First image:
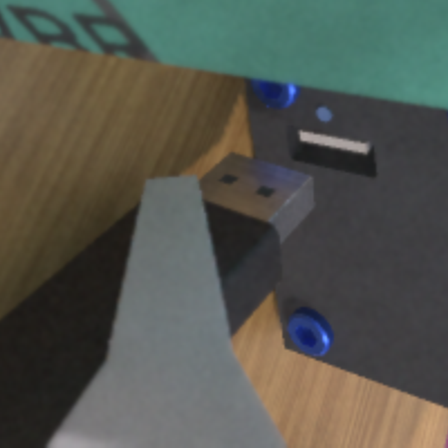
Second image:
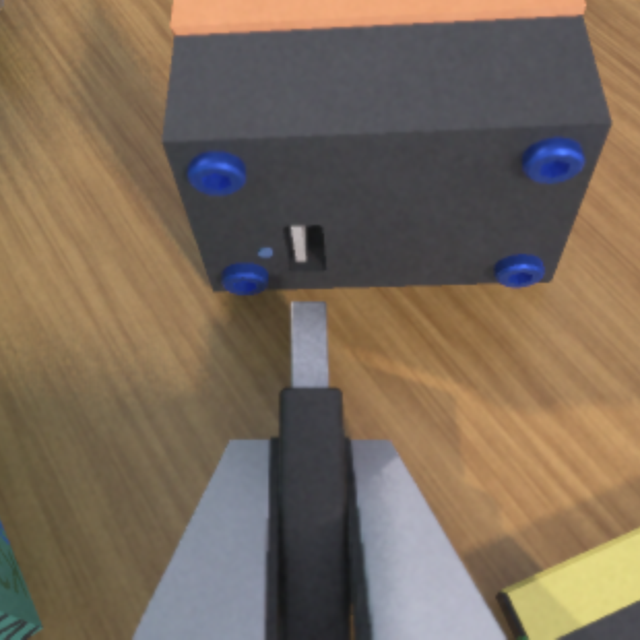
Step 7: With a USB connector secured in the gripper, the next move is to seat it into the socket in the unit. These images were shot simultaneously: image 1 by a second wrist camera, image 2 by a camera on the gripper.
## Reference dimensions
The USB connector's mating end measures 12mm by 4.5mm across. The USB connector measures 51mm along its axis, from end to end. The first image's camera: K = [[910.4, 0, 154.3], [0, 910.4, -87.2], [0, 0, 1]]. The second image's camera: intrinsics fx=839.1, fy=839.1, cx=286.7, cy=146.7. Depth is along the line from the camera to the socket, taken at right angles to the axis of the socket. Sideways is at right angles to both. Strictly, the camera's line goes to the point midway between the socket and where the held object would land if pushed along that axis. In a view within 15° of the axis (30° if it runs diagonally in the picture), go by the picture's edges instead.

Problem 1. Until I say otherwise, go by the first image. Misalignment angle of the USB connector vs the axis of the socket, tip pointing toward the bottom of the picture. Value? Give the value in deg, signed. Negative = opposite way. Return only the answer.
0
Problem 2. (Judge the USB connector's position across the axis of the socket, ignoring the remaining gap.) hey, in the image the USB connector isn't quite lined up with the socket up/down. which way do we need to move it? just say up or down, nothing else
down
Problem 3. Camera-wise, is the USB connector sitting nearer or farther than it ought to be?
farther
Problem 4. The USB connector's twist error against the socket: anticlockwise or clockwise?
The twist error is clockwise.
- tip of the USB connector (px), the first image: (272, 178)
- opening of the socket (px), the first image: (330, 150)
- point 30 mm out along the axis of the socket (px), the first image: (198, 284)
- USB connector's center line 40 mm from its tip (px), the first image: (53, 392)
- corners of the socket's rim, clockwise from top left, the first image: (284, 124), (373, 141), (377, 179), (289, 159)
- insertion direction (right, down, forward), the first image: [0.61, -0.28, 0.74]
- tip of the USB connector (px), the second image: (308, 319)
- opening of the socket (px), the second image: (305, 249)
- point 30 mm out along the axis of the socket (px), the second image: (306, 480)
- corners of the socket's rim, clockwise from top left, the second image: (282, 226), (322, 225), (327, 271), (289, 272)
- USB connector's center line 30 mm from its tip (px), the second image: (312, 568)
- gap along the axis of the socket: 9 mm
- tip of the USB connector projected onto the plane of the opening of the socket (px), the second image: (307, 262)
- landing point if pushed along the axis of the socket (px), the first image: (304, 146)
